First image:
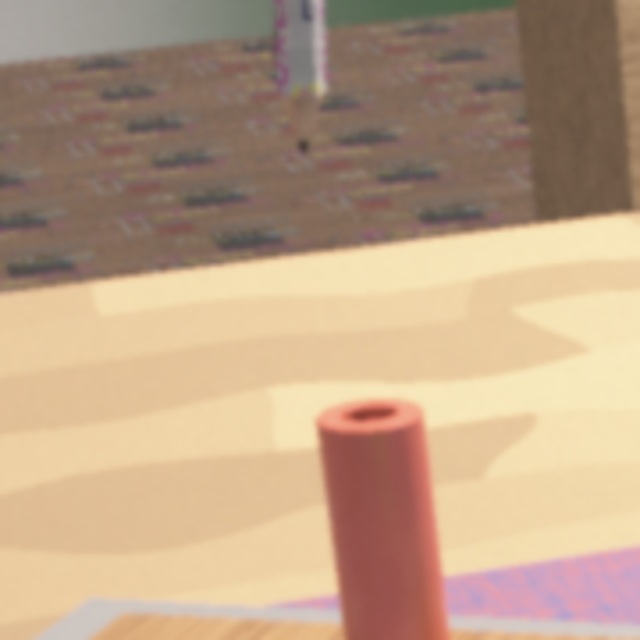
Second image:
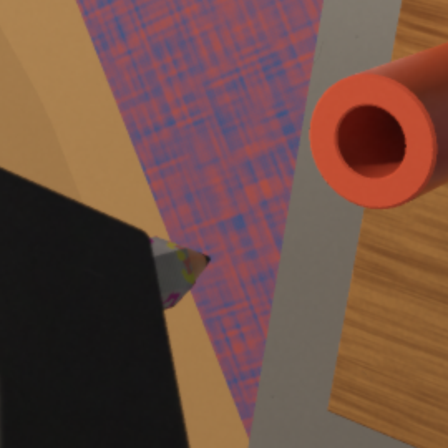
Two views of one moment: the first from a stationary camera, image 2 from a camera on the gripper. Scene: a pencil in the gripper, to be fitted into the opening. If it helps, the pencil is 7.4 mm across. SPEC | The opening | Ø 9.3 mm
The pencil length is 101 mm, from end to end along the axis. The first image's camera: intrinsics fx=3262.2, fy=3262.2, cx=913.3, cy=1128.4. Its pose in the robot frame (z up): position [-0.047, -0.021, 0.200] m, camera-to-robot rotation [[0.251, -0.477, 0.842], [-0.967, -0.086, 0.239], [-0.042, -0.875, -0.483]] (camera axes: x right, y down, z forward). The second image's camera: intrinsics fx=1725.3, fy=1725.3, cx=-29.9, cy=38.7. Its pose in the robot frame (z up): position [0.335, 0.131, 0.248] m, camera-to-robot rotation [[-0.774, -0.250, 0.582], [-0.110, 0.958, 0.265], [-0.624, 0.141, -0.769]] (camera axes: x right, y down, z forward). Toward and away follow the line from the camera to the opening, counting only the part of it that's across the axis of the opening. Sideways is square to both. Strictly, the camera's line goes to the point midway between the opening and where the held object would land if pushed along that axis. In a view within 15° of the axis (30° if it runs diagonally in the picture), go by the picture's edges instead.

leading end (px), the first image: (303, 153)
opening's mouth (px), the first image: (369, 413)
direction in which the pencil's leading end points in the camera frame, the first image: [-0.06, 0.85, 0.53]
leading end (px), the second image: (207, 259)
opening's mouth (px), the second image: (370, 142)
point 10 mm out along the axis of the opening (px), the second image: (333, 158)
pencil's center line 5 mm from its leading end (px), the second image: (184, 265)
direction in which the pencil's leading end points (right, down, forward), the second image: [0.59, -0.04, 0.81]
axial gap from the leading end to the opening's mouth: 40.5 mm
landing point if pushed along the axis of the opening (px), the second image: (375, 181)
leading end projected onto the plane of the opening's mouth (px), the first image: (337, 415)
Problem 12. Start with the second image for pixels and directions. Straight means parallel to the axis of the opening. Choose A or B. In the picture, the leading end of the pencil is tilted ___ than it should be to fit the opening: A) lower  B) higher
A
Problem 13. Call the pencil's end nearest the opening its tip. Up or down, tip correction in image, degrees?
Up 4.3°
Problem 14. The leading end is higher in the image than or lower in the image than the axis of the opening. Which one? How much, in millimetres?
lower, 4.7 mm
